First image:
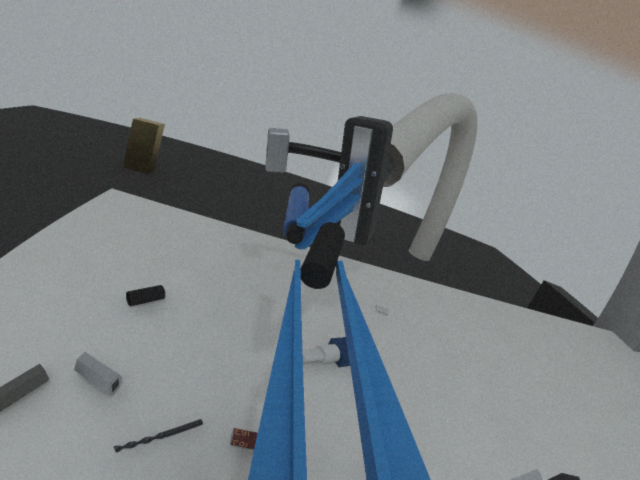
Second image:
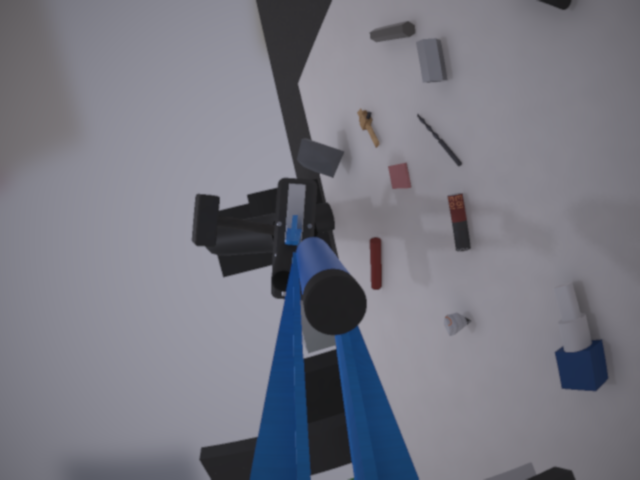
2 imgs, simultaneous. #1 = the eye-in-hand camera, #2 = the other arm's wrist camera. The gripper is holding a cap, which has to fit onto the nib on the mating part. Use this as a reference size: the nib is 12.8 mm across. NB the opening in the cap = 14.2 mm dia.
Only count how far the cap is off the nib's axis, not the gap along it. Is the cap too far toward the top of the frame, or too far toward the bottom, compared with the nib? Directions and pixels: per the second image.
Too far toward the bottom

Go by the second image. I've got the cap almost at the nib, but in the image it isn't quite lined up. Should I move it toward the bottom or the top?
top

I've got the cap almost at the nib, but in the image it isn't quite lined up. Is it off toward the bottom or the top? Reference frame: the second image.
bottom

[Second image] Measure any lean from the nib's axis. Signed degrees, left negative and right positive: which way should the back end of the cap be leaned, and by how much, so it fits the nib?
-4°

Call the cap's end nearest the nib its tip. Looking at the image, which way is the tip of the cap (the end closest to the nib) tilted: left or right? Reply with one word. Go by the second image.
left

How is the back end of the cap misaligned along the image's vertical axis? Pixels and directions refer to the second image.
Tilted up

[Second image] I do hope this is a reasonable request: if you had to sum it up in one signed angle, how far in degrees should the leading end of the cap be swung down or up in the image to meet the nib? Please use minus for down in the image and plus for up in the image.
+13°

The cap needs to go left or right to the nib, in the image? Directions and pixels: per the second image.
Right

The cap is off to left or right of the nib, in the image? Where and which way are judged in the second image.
Left
